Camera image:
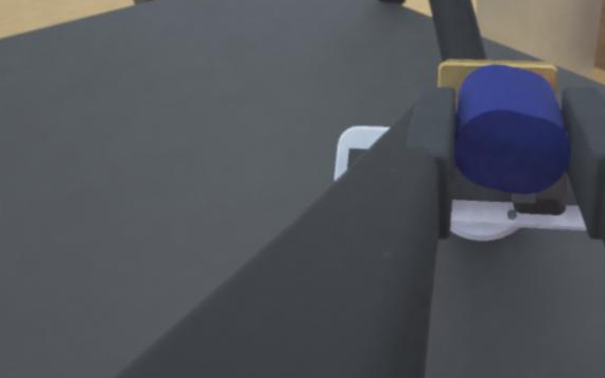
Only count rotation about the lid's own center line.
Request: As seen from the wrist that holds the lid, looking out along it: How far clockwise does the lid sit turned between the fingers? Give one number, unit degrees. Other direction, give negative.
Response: 15
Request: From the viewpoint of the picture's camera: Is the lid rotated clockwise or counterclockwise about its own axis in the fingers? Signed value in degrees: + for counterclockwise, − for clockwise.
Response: -15
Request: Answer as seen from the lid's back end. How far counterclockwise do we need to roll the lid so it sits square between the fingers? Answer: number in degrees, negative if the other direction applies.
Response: 15
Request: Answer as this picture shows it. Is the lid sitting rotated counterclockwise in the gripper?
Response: no
